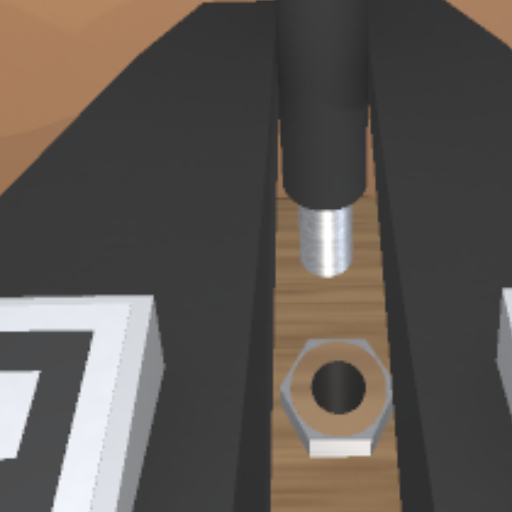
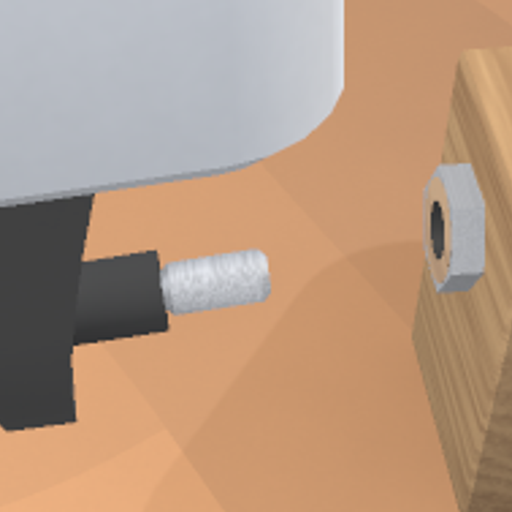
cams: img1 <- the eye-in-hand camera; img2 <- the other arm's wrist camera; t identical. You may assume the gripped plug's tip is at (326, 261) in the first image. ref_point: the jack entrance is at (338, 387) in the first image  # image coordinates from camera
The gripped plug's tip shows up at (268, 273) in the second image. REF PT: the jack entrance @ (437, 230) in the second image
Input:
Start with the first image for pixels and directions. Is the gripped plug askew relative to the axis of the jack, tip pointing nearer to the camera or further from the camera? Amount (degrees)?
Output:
6.8° nearer
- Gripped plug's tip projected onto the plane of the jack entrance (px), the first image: (328, 358)
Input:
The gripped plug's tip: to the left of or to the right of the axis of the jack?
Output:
Left
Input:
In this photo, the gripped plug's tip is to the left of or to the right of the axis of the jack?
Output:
Left
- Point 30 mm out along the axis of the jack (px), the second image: (144, 252)
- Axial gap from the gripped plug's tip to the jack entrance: 17.3 mm
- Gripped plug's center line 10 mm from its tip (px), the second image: (172, 289)
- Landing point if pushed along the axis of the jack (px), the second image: (435, 261)
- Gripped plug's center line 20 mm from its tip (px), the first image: (323, 107)
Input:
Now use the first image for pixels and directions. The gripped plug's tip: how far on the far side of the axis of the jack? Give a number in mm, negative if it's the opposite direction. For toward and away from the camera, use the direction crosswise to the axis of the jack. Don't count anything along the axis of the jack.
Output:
+3.3
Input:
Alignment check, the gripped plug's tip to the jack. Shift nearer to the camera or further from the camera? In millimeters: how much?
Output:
3.3 mm nearer
